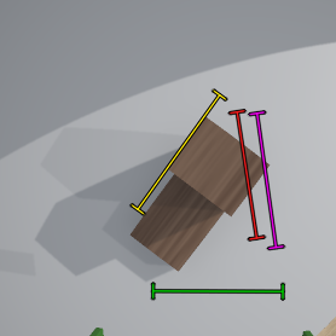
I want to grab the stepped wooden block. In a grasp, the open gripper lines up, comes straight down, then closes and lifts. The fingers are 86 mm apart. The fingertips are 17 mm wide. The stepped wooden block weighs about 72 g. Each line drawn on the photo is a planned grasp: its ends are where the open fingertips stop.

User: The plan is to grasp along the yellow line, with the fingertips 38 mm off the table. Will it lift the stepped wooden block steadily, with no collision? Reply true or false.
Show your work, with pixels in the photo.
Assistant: Open fingertips: (137, 209) and (219, 95)
Way in: clear.
The fingers overlap it by 23 mm from their tips.
Width at the pads: 33 mm
Once gripped, the pads press on it head-on.
Weight: about 72 g
Center of mass: (204, 185), 23 mm horizontally from the middle of where it's gripped
The pads can hold that.
Answer: true
